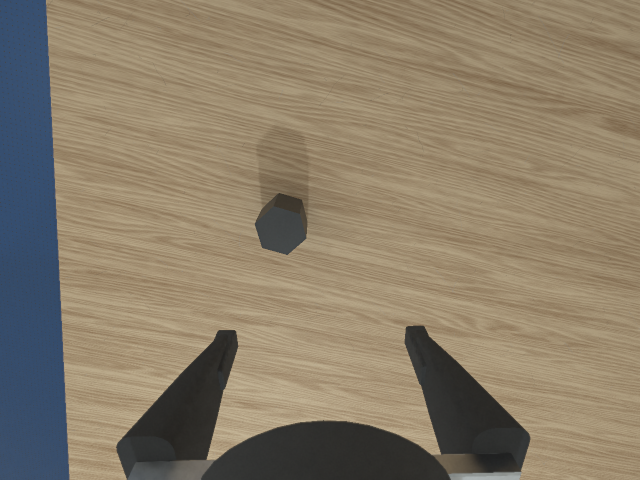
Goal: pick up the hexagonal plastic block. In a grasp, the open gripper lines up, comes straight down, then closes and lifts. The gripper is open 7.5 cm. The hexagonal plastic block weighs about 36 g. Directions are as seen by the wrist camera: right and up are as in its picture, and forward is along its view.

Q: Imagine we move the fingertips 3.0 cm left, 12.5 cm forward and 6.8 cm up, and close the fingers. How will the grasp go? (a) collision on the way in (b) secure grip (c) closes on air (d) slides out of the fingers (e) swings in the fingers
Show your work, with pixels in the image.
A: Open fingertips: [237, 211] and [330, 209]
Their height above the table: 1.2 cm
Way in: clear.
The fingers overlap it by 2.7 cm from their tips.
Width at the pads: 3.5 cm
Once gripped, the pads press on it about 5° from head-on.
Weight: about 36 g
Center of mass: [282, 222], 0.8 cm horizontally from the middle of where it's gripped
The pads can hold that.
Answer: b
